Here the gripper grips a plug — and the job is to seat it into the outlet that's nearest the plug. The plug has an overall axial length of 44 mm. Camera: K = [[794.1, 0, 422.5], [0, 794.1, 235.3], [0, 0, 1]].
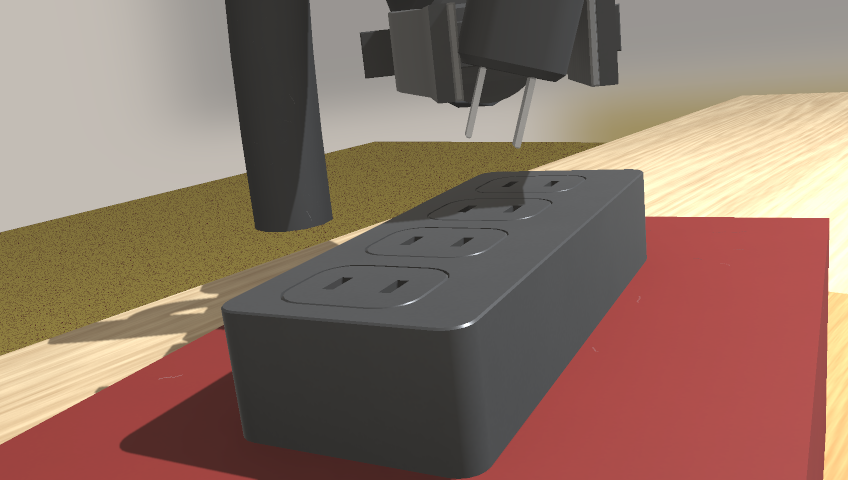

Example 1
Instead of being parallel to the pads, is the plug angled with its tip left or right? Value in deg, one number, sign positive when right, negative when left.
-18
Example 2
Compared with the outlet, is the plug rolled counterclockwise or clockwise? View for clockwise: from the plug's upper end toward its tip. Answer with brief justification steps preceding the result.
Across its tip, its midline runs from (464, 136) to (518, 147)
Matched to the outlet, that would run from (467, 136) to (517, 148)
So it's rolled about 27° counterclockwise
=> counterclockwise
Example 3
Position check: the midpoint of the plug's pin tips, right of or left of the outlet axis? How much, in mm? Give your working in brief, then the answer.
Tip at (491, 142), outlet at (489, 208)
Gap along the axis ≈ 16.6 mm
Pushed straight in, it lands at (497, 204)
Its miss has a component of 8.1 px right
Scale that way ≈ 3.86 px/mm
Offset = 8.1 / 3.86 = 2.1 mm
=> right, 2.1 mm
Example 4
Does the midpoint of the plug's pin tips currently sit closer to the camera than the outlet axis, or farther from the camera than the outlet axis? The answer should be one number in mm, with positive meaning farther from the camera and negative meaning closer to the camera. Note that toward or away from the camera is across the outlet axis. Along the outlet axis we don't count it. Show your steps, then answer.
Tip at (491, 142), outlet at (489, 208)
Gap along the axis ≈ 16.6 mm
Pushed straight in, it lands at (497, 204)
Its miss has a component of 3.4 px farther from the camera
Scale that way ≈ 0.83 px/mm
Offset = 3.4 / 0.83 = 4.1 mm
=> 4.1
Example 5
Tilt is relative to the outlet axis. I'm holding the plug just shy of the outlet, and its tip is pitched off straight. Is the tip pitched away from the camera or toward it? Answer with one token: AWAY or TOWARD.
TOWARD
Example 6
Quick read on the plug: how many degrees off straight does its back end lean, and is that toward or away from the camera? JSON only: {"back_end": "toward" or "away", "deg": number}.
{"back_end": "away", "deg": 3}
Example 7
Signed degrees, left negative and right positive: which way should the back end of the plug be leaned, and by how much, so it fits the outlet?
-18°
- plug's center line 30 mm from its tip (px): (518, 24)
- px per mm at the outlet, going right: 3.9
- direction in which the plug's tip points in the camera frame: [-0.20, 0.96, 0.21]
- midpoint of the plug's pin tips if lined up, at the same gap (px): (483, 145)
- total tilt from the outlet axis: 18 deg
